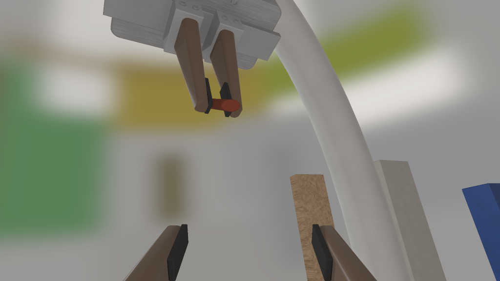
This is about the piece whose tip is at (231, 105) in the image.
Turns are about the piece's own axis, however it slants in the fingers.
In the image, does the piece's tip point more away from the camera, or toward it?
toward
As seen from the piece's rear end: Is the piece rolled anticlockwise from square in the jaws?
no
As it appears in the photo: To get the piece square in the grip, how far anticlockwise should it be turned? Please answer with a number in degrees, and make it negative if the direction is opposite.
-9
